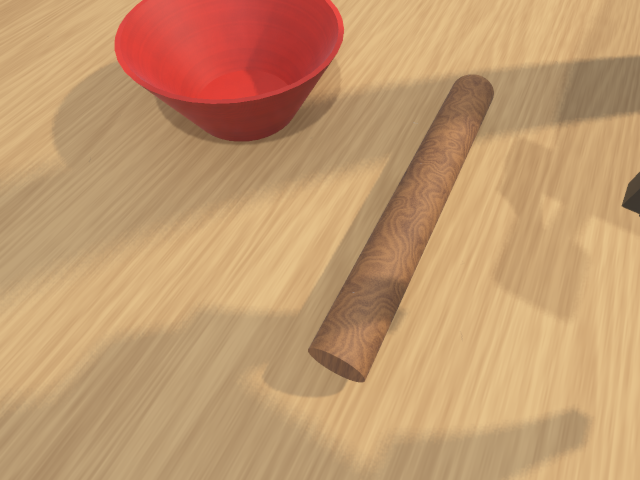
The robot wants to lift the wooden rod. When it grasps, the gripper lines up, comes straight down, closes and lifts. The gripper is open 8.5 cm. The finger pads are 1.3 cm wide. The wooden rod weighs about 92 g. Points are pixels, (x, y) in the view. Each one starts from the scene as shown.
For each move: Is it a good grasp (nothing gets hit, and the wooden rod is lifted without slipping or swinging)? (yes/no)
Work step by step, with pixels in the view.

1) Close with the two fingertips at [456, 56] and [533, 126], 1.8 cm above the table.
Way in: clear.
The fingers overlap it by 0.6 cm from their tips.
They only catch its edge, so the first finger pushes it aside.
Answer: no

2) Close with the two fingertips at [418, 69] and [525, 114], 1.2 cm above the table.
Way in: clear.
The fingers overlap it by 1.8 cm from their tips.
They meet a corner or a slope.
That's too steep for friction to hold.
Answer: no

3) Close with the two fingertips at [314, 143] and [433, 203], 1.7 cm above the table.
Way in: a finger hits the bowl at [309, 78].
Answer: no

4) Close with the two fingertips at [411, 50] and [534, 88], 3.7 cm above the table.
Way in: clear.
Between the pads: nothing. They close 0.7 cm short of it.
Answer: no

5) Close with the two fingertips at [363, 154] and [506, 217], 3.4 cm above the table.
Way in: clear.
Between the pads: nothing. They close 0.4 cm short of it.
Answer: no
